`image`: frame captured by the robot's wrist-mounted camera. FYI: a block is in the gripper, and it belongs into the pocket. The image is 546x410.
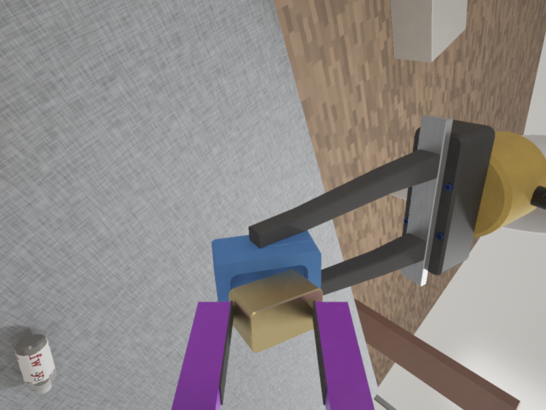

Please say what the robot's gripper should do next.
Tilt the block's rear end 19 degrees left and 3 degrees farther from the camera, pivoting on its leading end. Shift the block 3.4 mm right and 2.8 mm farther from the camera. Then push it straight in.
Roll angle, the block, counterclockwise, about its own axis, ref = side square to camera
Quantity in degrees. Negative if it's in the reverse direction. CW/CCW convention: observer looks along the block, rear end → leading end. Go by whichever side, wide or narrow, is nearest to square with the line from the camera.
-35
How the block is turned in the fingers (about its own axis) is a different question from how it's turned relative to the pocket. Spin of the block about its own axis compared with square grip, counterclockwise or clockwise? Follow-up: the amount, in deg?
Counterclockwise, 3 degrees
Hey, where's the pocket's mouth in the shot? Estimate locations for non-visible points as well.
(270, 288)
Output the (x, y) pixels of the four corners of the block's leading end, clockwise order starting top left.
(228, 290), (295, 268), (296, 302), (232, 326)
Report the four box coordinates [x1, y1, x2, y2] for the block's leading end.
[228, 268, 296, 326]
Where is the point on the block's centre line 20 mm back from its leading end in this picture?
(288, 320)
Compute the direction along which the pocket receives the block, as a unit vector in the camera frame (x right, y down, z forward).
[-0.19, -0.41, 0.89]
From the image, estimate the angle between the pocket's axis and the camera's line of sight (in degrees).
39 degrees
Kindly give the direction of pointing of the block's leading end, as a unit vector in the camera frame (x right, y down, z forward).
[-0.49, -0.26, 0.83]
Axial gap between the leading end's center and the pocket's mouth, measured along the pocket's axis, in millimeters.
7.3 mm
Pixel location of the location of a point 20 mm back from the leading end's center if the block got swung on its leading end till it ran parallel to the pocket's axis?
(273, 329)
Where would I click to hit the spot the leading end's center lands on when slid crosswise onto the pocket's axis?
(273, 298)
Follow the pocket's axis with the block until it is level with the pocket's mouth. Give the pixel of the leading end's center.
(261, 286)
